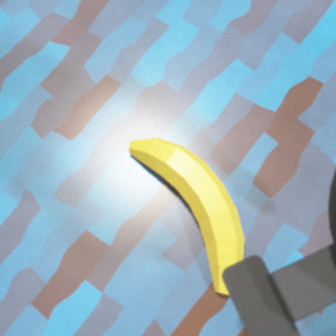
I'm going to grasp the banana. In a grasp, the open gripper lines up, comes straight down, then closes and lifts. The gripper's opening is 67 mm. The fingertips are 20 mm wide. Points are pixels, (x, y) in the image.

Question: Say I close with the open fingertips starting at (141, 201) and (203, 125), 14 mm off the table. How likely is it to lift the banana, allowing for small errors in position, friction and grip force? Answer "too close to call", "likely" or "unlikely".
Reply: too close to call
